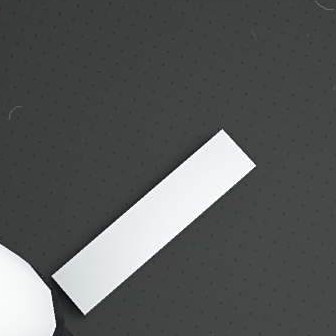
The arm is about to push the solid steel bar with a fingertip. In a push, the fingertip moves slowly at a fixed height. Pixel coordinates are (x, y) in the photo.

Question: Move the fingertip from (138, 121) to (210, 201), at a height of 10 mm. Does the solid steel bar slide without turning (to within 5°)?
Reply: No
